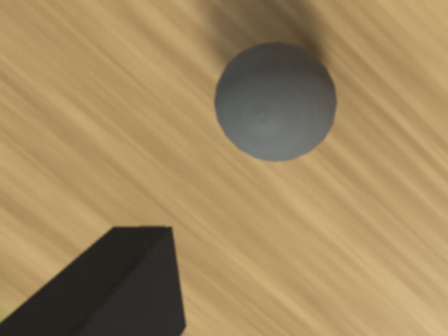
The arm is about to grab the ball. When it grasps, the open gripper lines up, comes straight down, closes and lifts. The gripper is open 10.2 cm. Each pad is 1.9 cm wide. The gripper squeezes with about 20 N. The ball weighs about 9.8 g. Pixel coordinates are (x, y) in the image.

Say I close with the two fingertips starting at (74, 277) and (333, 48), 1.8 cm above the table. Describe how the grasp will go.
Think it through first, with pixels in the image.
Way in: clear.
The fingers overlap it by 1.4 cm from their tips.
Width at the pads: 3.0 cm
Once gripped, the pads press on it about 10° from head-on.
Weight: about 9.8 g
Center of mass: (277, 102), 0.1 cm horizontally from the middle of where it's gripped
The pads can hold that.
Answer: It's held firmly, and lifts cleanly.
